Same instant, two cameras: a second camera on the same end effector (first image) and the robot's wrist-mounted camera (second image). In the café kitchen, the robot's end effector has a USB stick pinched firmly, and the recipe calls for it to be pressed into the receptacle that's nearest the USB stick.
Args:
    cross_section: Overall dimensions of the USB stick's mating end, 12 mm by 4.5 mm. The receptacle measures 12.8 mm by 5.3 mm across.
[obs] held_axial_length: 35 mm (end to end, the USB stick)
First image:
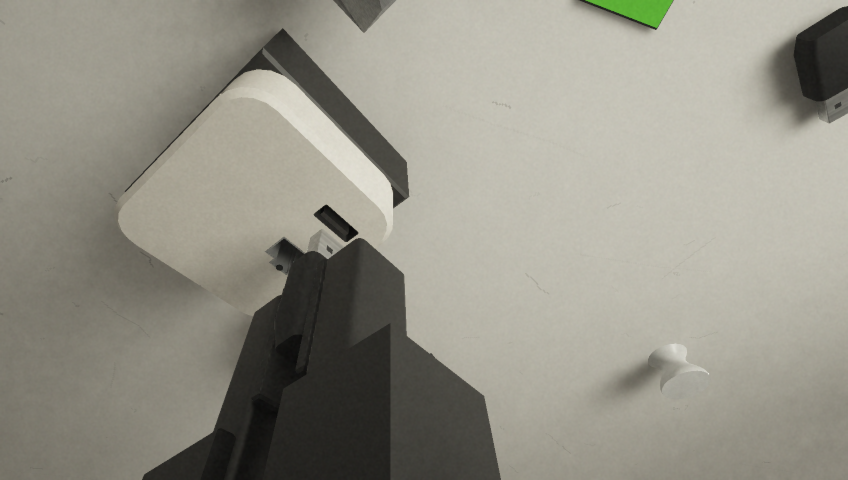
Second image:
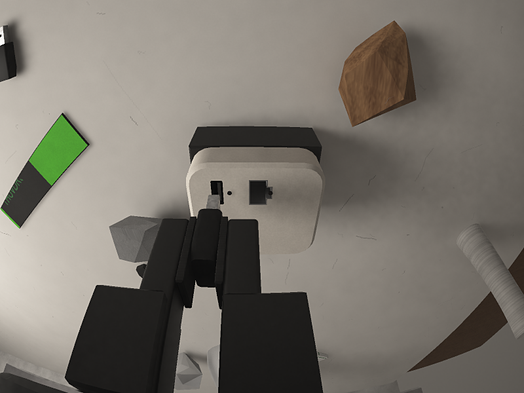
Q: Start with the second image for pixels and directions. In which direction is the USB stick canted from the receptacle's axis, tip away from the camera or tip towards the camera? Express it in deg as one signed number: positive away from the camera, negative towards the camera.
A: 0
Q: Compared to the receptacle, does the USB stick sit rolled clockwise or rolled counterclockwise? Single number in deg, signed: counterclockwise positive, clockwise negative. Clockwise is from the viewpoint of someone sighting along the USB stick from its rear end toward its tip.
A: 0
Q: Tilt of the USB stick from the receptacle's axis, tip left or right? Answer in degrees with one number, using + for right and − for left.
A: 0
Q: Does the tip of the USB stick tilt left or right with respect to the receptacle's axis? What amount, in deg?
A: 0°
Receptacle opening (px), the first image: (336, 224)
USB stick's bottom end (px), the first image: (333, 246)
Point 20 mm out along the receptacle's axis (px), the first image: (328, 271)
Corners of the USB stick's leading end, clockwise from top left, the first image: (309, 237), (322, 227), (356, 256), (343, 264)
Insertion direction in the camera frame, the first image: [-0.05, -0.58, 0.81]
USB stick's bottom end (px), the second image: (215, 206)
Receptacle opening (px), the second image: (217, 192)
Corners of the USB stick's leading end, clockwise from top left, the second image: (208, 194), (219, 194), (221, 217), (210, 217)
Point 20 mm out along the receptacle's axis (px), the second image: (212, 223)
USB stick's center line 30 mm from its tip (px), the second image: (206, 262)
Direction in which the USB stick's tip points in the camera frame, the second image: [-0.05, -0.58, 0.81]
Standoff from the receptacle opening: 1.0 cm
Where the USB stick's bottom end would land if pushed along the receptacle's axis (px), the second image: (217, 192)
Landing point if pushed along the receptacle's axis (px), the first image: (337, 224)
